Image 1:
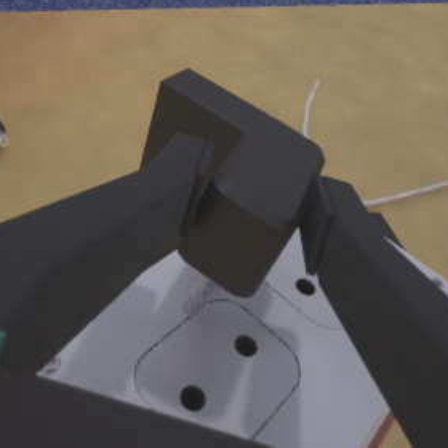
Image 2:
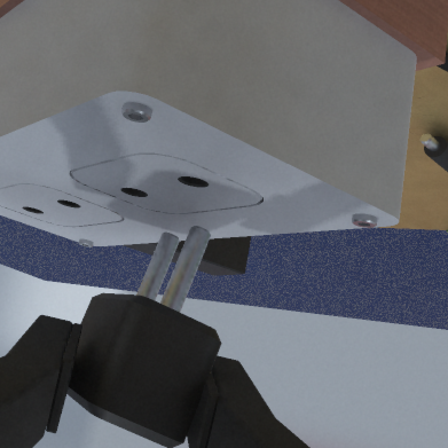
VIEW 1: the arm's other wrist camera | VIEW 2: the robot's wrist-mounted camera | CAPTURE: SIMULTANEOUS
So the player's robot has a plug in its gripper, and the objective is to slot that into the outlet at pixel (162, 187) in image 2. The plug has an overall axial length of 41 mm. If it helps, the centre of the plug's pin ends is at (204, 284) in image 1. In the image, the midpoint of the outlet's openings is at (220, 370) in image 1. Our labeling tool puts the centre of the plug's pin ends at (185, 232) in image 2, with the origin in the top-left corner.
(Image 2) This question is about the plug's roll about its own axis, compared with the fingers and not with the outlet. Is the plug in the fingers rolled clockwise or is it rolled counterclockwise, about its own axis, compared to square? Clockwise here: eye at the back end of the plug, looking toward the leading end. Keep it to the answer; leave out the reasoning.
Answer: Clockwise

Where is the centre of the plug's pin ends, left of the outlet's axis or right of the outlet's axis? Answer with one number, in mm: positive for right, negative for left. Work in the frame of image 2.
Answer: 6.6

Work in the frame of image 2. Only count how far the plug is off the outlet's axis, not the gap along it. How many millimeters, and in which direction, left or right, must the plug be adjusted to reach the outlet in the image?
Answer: 6.6 mm, left

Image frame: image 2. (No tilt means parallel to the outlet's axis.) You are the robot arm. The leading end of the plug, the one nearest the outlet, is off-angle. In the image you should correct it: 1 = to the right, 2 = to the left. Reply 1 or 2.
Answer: 2

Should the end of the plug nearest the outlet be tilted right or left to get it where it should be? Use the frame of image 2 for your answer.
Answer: left

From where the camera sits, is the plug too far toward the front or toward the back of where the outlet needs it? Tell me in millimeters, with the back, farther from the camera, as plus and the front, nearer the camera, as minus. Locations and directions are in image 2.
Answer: +19.5 mm

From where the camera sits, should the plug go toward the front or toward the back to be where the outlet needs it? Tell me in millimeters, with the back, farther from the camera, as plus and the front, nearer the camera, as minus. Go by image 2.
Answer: -19.5 mm

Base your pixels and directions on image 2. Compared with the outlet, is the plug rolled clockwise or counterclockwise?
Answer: Counterclockwise

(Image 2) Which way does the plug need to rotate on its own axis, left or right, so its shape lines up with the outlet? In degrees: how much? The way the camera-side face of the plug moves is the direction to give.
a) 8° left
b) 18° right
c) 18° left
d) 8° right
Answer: b
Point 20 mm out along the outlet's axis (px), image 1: (243, 307)
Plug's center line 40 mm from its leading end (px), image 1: (275, 165)
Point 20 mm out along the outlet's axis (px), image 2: (140, 288)
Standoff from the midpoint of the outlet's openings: 3.2 mm
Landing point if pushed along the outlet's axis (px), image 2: (188, 218)
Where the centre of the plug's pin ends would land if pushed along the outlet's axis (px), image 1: (201, 294)

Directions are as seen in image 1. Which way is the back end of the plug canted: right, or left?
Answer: It's canted right.

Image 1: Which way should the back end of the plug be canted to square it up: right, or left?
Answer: It should be canted left.
